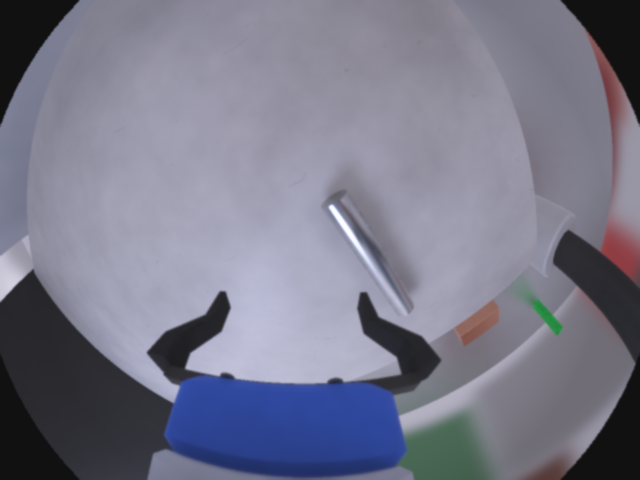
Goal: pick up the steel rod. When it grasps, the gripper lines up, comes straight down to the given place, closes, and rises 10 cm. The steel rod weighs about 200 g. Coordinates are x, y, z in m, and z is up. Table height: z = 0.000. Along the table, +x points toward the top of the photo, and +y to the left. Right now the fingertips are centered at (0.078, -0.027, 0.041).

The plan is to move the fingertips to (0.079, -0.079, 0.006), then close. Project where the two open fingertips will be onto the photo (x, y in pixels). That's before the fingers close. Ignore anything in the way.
(320, 263) and (417, 261)

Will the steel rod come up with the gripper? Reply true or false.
true

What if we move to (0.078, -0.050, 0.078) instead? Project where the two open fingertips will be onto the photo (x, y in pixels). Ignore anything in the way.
(256, 360) and (421, 350)

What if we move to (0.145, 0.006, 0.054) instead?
(127, 193) and (281, 177)
